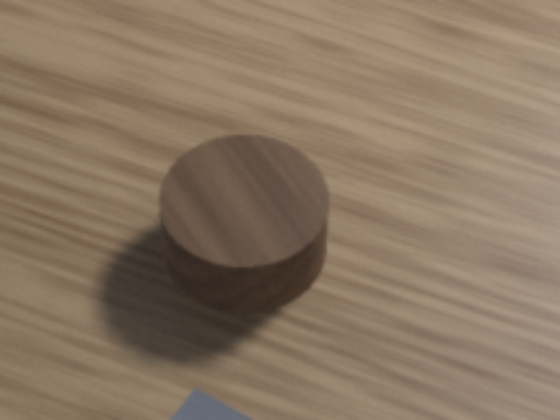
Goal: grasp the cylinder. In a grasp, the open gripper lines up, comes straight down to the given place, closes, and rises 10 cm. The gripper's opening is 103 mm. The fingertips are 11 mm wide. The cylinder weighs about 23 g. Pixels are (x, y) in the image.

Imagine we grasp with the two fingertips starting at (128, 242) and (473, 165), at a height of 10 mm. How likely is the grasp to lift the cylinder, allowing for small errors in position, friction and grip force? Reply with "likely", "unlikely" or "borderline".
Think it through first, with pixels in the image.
Way in: clear.
The fingers overlap it by 12 mm from their tips.
Width at the pads: 46 mm
Once gripped, the pads press on it head-on.
Weight: about 23 g
Center of mass: (244, 223), 3 mm horizontally from the middle of where it's gripped
The pads can hold that.
Answer: likely
